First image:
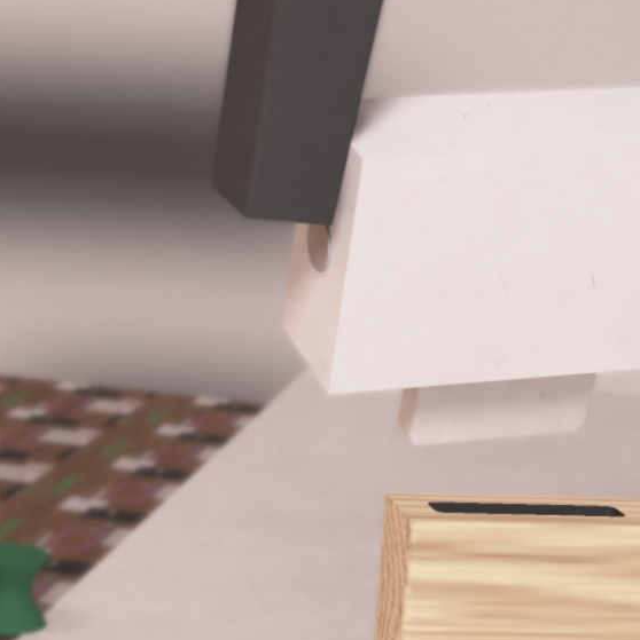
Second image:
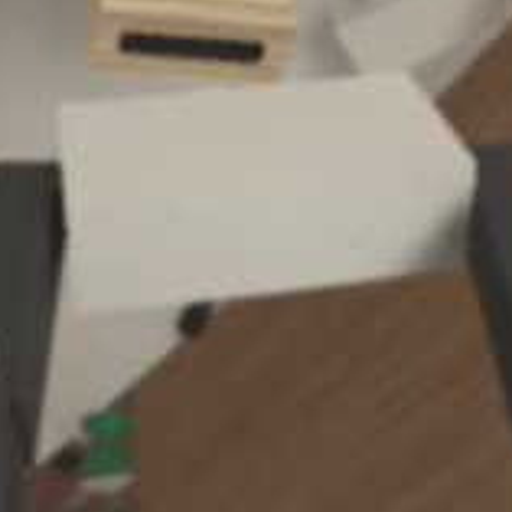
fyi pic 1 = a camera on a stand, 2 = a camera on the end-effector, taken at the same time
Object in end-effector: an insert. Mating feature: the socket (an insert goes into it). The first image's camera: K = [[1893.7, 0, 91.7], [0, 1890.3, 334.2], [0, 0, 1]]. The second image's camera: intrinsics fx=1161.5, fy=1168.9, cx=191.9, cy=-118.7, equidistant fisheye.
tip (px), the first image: (490, 428)
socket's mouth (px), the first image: (526, 509)
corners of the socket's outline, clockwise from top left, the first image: (425, 501), (613, 506), (628, 517), (436, 512)
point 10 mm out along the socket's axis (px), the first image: (534, 426)
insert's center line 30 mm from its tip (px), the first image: (537, 198)
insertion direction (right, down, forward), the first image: [-0.05, 0.98, 0.17]
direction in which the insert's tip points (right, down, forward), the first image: [-0.07, 0.86, 0.50]
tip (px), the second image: (224, 101)
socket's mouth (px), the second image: (192, 47)
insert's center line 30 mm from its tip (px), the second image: (262, 202)
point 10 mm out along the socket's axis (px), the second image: (196, 93)
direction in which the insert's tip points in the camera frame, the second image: [-0.14, -0.26, 0.96]
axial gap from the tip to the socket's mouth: 9.2 mm
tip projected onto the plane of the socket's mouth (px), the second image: (218, 58)
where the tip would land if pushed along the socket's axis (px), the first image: (483, 504)
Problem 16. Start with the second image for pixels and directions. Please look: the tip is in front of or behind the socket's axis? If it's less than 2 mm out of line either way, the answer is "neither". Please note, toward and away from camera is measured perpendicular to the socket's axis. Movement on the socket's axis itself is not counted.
behind
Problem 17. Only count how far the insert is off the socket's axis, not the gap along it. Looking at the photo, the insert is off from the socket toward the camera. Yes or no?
No
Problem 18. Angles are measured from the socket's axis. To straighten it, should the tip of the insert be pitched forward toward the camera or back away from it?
The tip should be pitched forward toward the camera.
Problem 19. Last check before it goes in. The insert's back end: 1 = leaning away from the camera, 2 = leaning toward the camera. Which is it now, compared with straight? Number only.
2
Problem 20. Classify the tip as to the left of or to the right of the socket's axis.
right
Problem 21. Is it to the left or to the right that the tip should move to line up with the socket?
left
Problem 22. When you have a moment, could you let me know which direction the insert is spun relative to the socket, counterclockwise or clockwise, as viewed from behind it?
Counterclockwise
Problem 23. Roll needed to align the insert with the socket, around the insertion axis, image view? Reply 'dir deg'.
cw 10
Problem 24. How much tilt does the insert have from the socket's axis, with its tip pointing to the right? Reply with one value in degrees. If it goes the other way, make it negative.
-6
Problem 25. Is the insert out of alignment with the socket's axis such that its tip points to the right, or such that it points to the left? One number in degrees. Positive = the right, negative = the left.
-6
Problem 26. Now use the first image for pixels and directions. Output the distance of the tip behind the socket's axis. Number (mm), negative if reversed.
0.2
